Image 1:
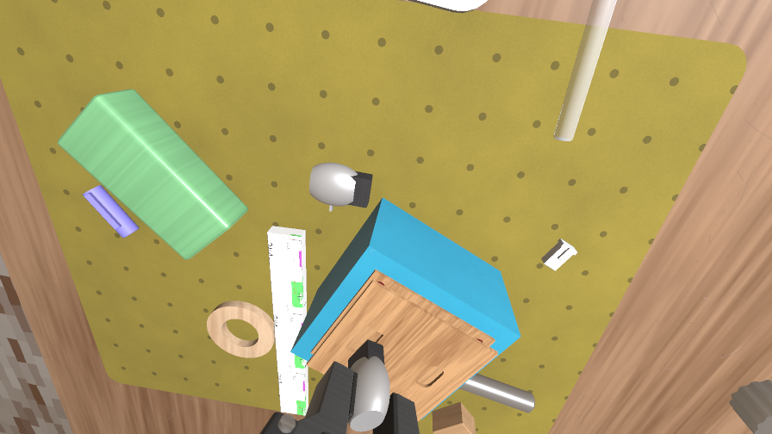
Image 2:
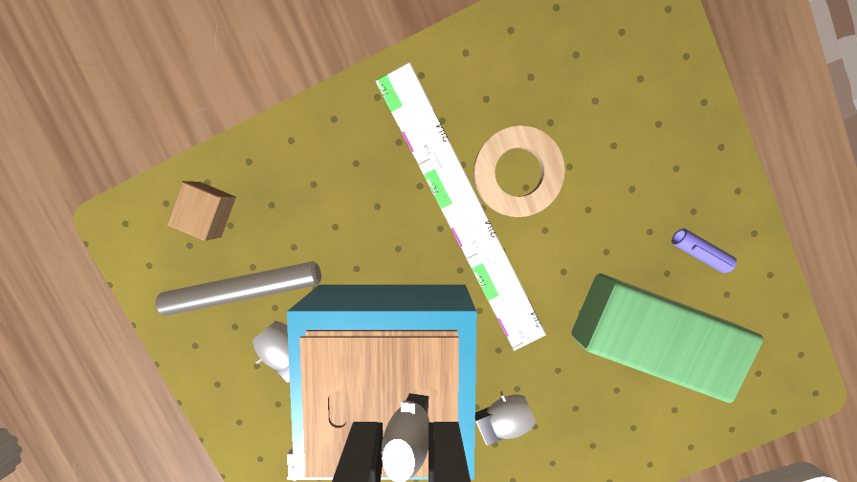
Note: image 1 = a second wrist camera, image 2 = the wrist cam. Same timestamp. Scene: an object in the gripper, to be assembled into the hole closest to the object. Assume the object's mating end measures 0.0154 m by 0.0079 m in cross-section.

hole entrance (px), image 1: [363, 341]
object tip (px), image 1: [365, 351]
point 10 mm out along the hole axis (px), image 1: [360, 359]
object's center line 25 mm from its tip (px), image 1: [366, 409]
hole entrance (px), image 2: [424, 409]
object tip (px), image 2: [418, 411]
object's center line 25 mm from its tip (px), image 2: [402, 451]
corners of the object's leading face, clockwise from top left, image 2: [410, 393], [428, 395], [426, 430], [408, 427]
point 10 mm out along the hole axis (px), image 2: [424, 424]
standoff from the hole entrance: 3.6 mm
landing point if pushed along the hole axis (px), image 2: [418, 407]
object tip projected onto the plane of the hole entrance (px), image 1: [366, 345]
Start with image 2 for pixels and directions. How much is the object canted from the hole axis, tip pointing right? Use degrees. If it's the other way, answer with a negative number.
11
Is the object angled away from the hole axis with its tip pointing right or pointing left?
right
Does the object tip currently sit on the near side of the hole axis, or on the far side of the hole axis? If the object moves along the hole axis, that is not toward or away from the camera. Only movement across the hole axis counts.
near side
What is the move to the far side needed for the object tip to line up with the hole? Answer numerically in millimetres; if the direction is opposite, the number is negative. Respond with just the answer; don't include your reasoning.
1.1
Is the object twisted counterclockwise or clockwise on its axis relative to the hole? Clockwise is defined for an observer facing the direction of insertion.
clockwise
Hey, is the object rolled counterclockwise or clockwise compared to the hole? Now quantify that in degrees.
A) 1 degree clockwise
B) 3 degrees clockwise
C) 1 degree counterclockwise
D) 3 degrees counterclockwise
B
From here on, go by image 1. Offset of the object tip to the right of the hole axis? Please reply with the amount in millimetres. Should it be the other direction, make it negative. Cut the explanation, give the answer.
1.6
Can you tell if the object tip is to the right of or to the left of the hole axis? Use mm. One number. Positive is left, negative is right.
-1.6
